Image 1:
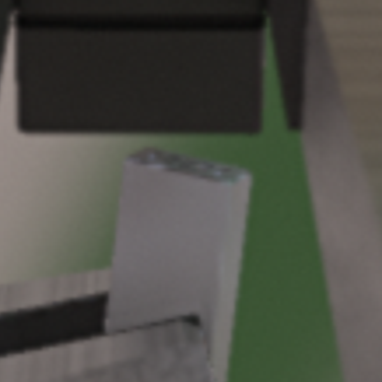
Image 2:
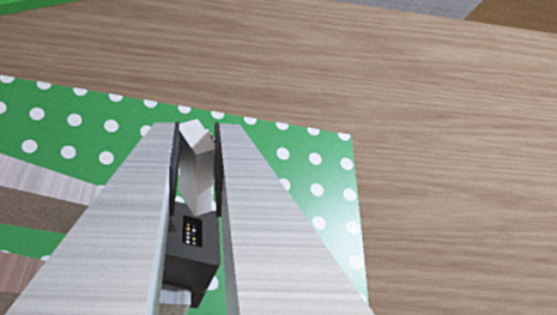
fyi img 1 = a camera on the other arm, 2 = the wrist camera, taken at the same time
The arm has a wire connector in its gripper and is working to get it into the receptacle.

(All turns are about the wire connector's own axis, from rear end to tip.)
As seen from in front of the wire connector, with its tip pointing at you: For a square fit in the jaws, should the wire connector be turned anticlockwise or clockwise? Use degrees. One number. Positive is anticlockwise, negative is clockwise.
25
